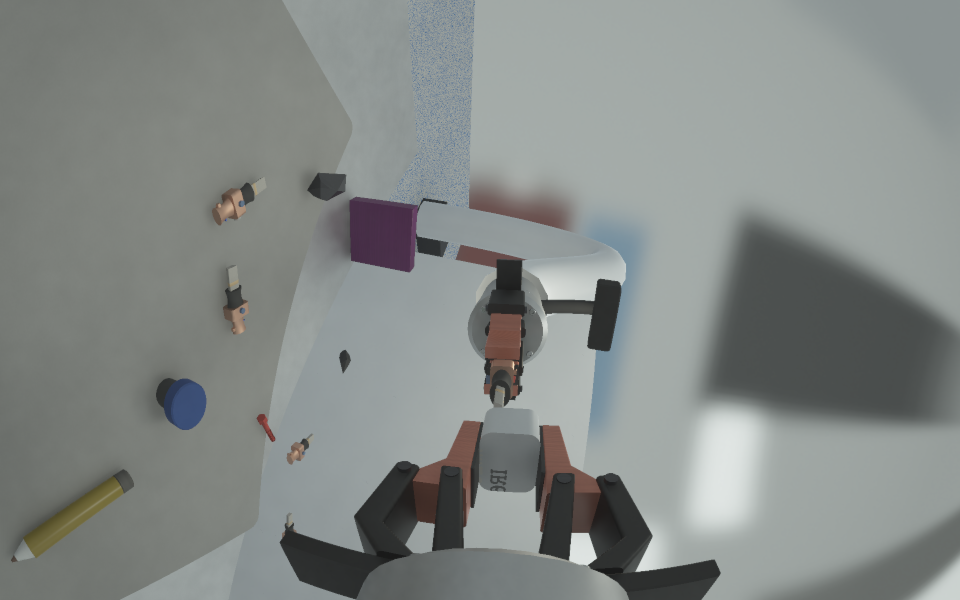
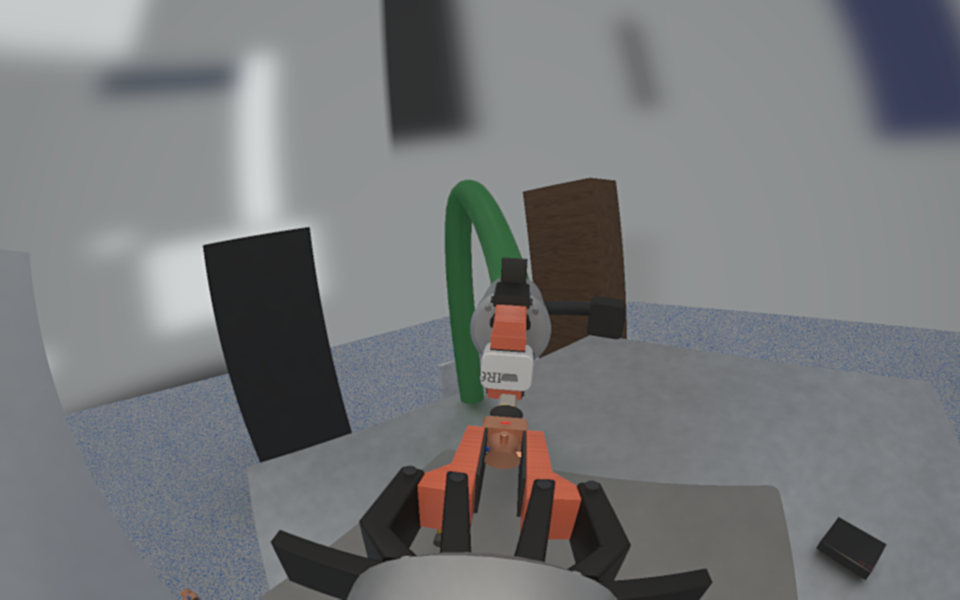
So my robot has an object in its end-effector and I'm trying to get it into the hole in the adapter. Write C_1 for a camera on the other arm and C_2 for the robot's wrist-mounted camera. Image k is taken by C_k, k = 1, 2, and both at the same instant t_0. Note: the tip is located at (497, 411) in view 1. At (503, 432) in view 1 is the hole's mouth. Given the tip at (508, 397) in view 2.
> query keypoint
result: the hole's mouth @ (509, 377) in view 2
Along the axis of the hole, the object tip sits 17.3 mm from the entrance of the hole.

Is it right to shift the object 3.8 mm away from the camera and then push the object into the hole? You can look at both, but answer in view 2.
No. That move goes the wrong way. Shift the object 3.8 mm towards the camera. Then slide it straight in.
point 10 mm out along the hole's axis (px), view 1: (505, 420)
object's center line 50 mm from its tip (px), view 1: (503, 368)
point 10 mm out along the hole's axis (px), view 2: (508, 385)
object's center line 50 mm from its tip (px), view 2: (502, 455)
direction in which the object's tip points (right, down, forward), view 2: [0.11, -0.21, 0.97]
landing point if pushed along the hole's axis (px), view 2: (509, 383)
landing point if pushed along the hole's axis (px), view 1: (494, 431)
